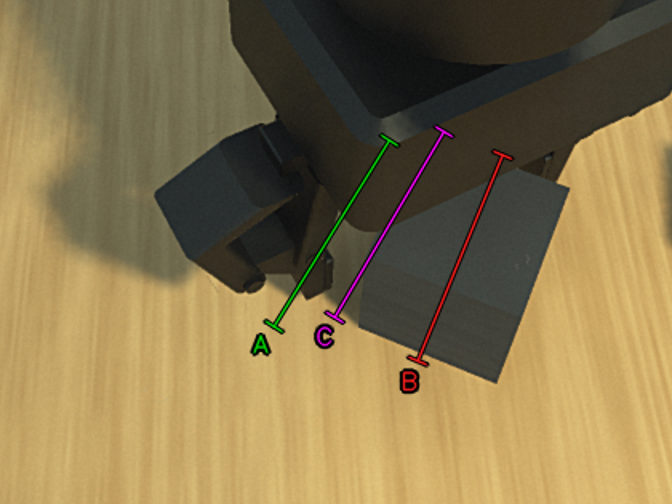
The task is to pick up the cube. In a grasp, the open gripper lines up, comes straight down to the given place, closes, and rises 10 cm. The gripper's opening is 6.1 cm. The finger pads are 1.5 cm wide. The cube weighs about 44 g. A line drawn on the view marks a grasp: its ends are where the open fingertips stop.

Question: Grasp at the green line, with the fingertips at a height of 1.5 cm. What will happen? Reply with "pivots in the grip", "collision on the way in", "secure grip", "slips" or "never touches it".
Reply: never touches it
